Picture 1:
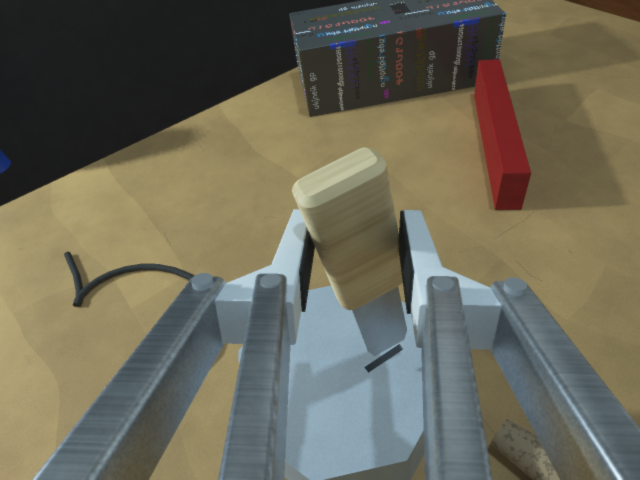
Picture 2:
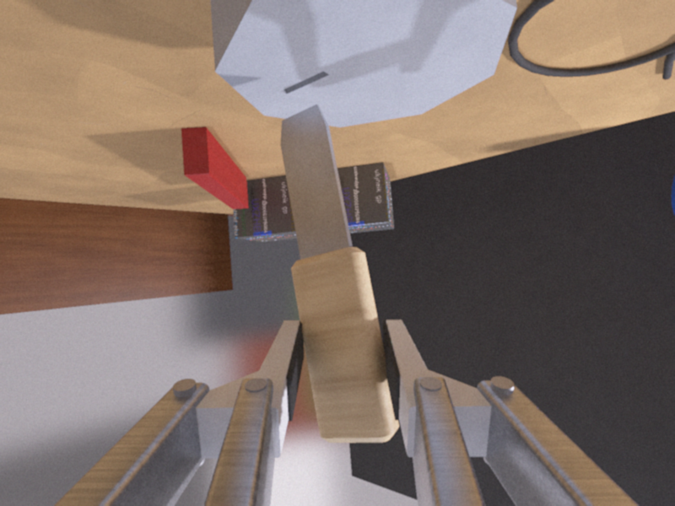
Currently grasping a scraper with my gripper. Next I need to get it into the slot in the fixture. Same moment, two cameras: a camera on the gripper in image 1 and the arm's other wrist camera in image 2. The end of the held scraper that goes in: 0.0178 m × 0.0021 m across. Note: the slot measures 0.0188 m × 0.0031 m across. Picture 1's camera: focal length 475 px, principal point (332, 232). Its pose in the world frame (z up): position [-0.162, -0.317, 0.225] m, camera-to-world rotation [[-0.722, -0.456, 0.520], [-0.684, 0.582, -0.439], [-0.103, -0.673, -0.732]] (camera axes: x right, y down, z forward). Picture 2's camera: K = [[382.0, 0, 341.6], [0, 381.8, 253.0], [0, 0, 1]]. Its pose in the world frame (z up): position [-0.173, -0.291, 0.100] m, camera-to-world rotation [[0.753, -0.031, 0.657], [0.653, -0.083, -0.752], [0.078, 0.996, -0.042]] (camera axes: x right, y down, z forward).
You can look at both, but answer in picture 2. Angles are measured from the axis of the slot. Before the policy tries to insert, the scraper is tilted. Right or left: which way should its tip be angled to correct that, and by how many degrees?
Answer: Right, 6 degrees
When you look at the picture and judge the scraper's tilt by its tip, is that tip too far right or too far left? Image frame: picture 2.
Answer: The tip is too far left.
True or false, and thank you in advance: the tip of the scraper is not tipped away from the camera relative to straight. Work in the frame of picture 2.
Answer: False
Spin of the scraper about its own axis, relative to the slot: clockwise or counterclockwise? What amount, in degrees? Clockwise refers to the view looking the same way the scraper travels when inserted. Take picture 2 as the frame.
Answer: 8° clockwise
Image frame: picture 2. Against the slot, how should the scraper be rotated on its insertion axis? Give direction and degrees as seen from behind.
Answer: Anticlockwise 8°
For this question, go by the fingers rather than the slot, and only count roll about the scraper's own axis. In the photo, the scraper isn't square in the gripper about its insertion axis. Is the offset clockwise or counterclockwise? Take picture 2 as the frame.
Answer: Counterclockwise
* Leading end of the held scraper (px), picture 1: (388, 346)
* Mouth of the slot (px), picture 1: (384, 358)
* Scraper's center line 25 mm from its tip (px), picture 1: (380, 318)
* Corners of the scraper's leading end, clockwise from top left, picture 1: (373, 354), (403, 337), (404, 339), (374, 356)
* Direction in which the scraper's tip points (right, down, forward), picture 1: [0.21, 0.60, 0.77]
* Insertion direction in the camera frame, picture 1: [0.10, 0.67, 0.73]
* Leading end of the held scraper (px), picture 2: (299, 113)
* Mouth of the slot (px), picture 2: (304, 83)
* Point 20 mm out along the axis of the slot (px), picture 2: (308, 142)
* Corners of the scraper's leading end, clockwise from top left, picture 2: (281, 120), (316, 103), (318, 105), (283, 121)
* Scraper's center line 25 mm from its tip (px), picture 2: (313, 185)
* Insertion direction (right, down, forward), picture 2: [-0.08, -1.00, 0.04]
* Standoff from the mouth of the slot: 10.0 mm
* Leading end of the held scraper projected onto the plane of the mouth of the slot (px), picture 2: (297, 83)
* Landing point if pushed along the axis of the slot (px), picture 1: (389, 358)
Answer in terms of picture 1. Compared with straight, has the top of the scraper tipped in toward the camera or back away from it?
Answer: It has tipped 5 degrees in toward the camera.
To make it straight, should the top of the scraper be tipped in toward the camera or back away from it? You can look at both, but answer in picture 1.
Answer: It should be tipped 5 degrees back away from the camera.
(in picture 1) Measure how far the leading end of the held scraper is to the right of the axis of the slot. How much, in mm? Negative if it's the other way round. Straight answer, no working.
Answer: 2.1
